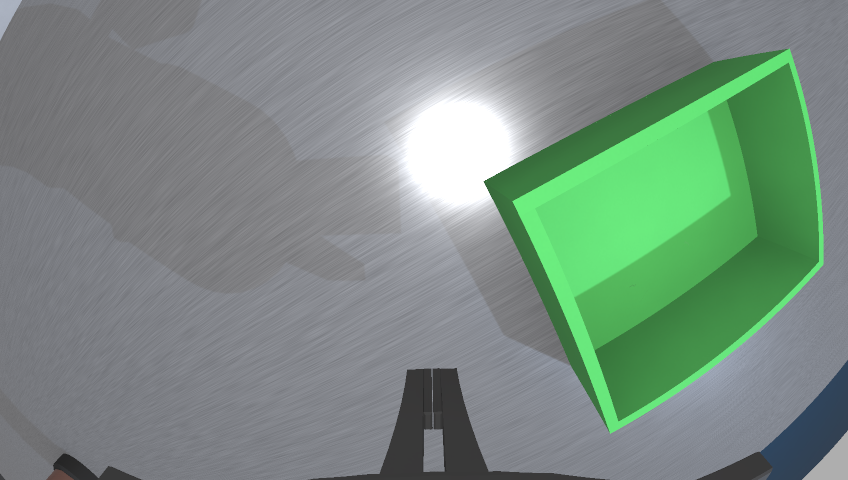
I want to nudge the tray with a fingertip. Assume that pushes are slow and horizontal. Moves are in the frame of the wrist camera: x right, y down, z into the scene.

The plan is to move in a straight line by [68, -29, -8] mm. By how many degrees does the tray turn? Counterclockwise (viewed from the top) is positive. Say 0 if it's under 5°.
0

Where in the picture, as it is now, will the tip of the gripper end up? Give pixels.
[666, 269]

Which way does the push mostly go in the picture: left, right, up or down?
right
